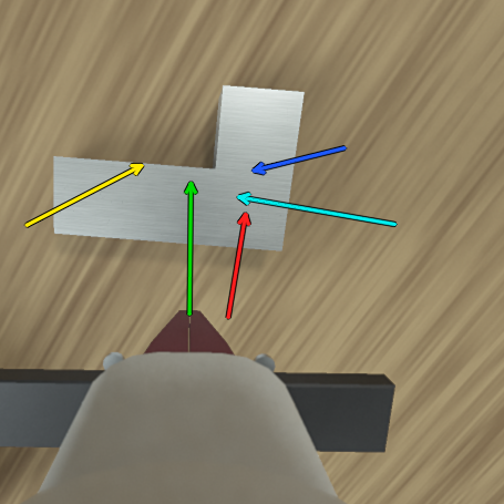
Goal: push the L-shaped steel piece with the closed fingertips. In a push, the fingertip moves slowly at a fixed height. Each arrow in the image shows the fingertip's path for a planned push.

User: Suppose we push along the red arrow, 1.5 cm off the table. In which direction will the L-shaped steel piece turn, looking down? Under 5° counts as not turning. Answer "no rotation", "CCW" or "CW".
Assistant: CCW

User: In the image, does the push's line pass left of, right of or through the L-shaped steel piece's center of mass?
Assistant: Right of it

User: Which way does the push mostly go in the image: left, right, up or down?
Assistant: up
